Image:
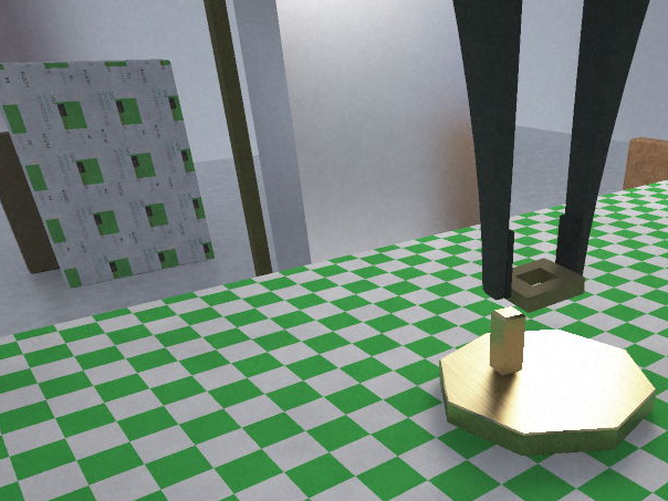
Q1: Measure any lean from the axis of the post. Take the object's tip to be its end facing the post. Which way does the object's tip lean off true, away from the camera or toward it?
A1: Away
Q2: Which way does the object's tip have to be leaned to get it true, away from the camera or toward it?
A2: Toward
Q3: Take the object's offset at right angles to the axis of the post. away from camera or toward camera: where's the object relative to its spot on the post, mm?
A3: toward camera, 4.3 mm
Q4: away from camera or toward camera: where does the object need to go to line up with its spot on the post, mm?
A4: away from camera, 4.3 mm
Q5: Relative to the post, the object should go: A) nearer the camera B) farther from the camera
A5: B
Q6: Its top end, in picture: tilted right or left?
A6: left
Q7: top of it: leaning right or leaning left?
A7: left
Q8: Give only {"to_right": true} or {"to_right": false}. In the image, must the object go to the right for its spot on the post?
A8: {"to_right": false}
